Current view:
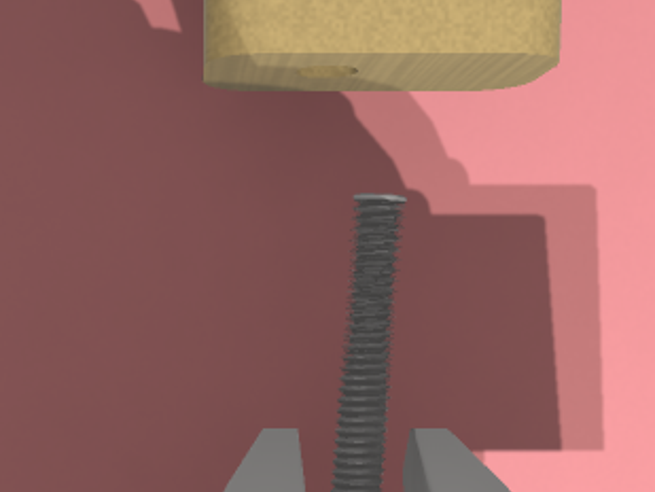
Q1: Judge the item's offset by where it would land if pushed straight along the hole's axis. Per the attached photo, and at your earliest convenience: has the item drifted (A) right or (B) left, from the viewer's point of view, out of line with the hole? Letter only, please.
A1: A

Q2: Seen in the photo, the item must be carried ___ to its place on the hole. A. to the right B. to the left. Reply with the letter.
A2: B

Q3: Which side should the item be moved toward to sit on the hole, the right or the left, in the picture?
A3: left

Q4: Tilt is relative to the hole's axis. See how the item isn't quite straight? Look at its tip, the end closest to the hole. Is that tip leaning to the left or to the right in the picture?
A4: Right
